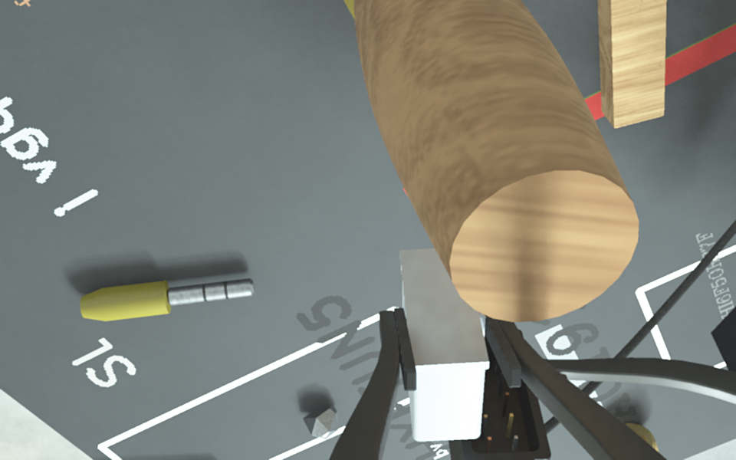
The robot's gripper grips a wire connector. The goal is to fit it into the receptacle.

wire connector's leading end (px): (439, 380)
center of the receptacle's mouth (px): (495, 390)
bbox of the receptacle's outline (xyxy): [454, 334, 541, 453]
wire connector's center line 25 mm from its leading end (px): (440, 302)
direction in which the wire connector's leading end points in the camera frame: [0.04, 0.78, 0.63]
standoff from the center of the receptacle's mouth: 5.7 mm
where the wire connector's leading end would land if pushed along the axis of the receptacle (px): (438, 395)
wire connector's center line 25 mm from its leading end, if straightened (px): (444, 306)
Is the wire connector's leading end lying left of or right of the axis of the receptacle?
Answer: left
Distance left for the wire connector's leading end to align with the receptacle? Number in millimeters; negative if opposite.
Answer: -13.1
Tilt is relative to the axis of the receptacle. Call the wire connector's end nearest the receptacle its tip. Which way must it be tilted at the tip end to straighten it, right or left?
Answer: left
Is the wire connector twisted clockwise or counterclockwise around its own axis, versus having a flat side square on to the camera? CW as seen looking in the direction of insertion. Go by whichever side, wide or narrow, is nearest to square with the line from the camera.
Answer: counterclockwise
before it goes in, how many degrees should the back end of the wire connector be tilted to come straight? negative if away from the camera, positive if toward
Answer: +2°
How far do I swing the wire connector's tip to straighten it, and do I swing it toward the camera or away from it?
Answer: 2°, away from the camera
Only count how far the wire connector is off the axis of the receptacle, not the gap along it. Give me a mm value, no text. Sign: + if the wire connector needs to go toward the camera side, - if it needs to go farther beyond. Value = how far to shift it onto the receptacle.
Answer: -3.8
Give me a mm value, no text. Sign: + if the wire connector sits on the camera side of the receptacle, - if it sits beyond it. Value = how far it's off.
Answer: 3.8
